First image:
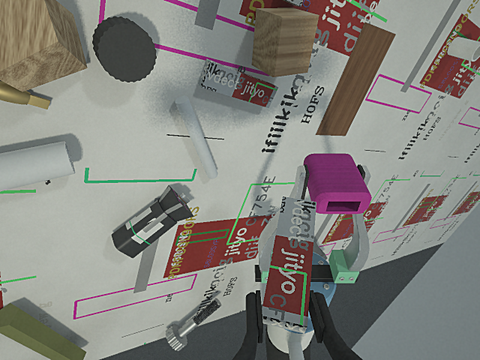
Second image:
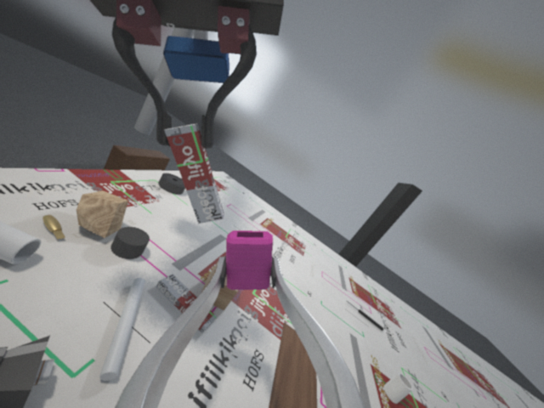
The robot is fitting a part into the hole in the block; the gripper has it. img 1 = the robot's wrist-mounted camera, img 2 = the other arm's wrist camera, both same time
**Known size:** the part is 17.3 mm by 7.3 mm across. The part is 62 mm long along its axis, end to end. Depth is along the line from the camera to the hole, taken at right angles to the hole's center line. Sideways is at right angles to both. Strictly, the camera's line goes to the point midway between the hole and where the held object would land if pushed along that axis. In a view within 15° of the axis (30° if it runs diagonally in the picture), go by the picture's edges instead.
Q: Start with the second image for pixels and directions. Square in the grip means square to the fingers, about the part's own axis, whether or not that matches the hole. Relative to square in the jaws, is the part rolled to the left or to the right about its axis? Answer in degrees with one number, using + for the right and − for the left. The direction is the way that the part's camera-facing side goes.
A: 1
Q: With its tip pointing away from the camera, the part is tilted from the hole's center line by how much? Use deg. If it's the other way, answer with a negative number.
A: 3
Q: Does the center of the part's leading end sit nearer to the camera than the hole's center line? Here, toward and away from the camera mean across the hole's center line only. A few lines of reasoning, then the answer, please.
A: The second image: tip at (211, 219), hole at (250, 234)
The first image: tip at (298, 203), hole at (343, 206)
Let g be the gap along the axis, d the offset away from the second image's camera, and s the offset to the right in the second image
s ≈ -26.2 mm
In the second image it looks 10.2 mm out along the axis: 0.88 g + 0.47 d + 0.05 s = 10.2
In the first image it looks -8.2 mm out along the axis: 0.75 g - 0.62 d + 0.23 s = -8.2
Solving: g = 6.8 mm, d = 11.7 mm
So: No
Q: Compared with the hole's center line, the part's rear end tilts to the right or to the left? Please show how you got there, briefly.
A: Tip at (211, 219)
50 mm back along its center line: (188, 147)
If it were straight, that would be at (209, 145)
The difference has a component of 20.7 px to the left
At about 1.72 px/mm, that's 20.7 / 1.72 = 12.0 mm
Its rear end leans asin(12.0 / 50) = 14° that way, so its tip points to the right
So: Left
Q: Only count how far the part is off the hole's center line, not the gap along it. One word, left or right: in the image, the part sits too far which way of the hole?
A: left
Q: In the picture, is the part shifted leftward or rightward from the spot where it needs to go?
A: It's shifted leftward.
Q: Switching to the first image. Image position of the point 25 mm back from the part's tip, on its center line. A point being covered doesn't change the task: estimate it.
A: (293, 243)
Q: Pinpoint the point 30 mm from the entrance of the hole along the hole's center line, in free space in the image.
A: (359, 250)
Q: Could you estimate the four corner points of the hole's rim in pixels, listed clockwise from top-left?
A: (328, 201), (361, 201), (357, 211), (325, 211)
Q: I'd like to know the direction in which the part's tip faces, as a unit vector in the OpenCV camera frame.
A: [0.23, -0.69, 0.69]
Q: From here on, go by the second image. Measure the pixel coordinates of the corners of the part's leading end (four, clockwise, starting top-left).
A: (200, 218), (224, 214), (223, 219), (198, 223)
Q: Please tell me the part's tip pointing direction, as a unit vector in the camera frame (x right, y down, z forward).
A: [0.16, 0.89, 0.43]
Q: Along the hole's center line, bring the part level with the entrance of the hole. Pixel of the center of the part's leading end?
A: (212, 227)
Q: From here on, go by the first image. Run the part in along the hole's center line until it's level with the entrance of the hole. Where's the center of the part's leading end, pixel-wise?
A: (296, 194)
